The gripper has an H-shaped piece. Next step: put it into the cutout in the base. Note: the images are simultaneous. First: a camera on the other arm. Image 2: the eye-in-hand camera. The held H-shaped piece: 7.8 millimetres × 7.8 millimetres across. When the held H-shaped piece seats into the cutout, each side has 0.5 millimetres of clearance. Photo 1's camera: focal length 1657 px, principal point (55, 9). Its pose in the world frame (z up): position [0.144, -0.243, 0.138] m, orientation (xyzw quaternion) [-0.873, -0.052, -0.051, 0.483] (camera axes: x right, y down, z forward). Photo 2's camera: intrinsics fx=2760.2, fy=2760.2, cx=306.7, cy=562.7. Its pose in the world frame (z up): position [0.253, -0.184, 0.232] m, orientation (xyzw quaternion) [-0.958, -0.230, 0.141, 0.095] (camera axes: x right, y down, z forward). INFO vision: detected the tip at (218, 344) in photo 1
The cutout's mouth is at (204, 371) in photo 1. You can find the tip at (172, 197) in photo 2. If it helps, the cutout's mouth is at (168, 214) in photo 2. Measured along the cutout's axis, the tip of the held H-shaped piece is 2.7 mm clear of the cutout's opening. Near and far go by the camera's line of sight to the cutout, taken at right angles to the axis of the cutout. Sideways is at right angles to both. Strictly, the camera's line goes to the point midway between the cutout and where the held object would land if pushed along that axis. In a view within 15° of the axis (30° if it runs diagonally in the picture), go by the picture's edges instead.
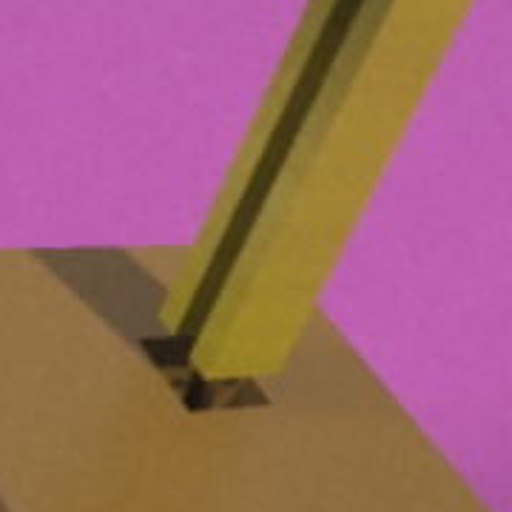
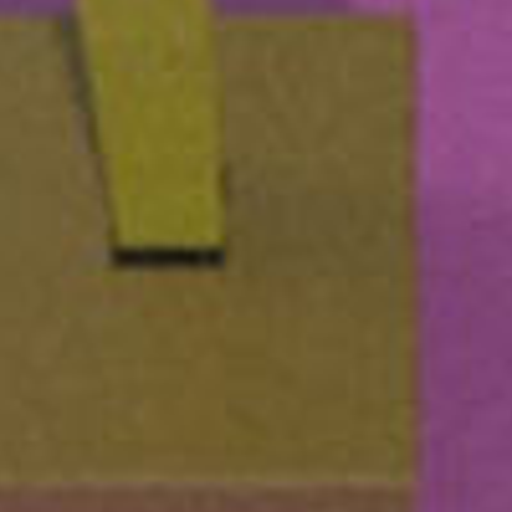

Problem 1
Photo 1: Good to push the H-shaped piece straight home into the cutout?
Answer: Yes. It's lined up and straight, so guide it straight in.
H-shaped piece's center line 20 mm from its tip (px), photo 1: (314, 151)
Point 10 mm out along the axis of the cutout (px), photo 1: (249, 279)
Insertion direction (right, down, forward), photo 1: [-0.34, 0.85, 0.41]
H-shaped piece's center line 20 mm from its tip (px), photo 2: (159, 87)
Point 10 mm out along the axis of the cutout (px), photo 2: (162, 163)
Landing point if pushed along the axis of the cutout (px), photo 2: (173, 211)
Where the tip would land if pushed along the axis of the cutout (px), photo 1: (206, 368)
